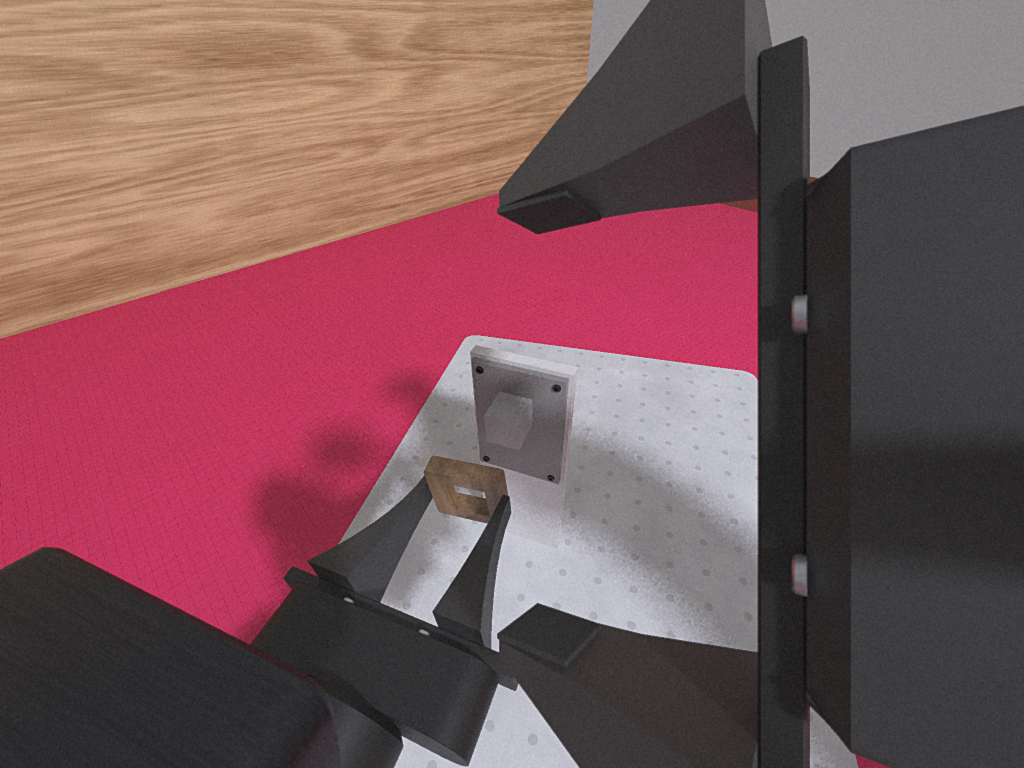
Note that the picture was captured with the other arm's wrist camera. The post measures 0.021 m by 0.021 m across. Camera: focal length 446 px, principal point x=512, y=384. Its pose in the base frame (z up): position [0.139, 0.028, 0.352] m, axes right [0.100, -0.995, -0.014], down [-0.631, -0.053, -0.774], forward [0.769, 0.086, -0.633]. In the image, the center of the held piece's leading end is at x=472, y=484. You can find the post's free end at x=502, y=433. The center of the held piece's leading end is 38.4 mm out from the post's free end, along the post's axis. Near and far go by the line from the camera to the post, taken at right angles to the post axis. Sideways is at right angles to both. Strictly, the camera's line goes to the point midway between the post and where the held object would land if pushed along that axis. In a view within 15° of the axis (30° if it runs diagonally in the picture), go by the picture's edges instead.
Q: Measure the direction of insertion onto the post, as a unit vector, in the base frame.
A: [0.96, -0.27, 0.00]
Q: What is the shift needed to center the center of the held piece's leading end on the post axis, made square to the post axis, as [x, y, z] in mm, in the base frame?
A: [-0.1, -0.3, 0.5]
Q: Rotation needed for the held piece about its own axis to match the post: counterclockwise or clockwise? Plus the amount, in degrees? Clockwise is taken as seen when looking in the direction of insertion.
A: Clockwise, 3°
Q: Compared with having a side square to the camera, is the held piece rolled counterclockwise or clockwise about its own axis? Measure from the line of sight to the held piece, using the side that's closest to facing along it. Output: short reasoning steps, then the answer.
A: Across its leading end, its midline runs from x=438, y=476 to x=507, y=491
Square to the camera, that would run from x=438, y=469 to x=506, y=498
So it's rolled about 21° counterclockwise
Final answer: Counterclockwise
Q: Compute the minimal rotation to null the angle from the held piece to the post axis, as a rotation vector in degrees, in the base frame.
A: [1, 5, -5]
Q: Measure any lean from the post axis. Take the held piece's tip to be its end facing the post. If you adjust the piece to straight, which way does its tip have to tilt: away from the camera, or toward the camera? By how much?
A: Away from the camera, 3 degrees
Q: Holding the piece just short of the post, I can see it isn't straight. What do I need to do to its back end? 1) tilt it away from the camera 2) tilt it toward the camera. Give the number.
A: 2
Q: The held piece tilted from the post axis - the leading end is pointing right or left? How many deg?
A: Left, 7°
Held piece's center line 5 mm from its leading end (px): x=469, y=492
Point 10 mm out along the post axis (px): x=495, y=445
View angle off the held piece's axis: 61°
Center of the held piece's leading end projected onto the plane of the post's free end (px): x=501, y=433
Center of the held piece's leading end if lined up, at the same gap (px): x=473, y=483
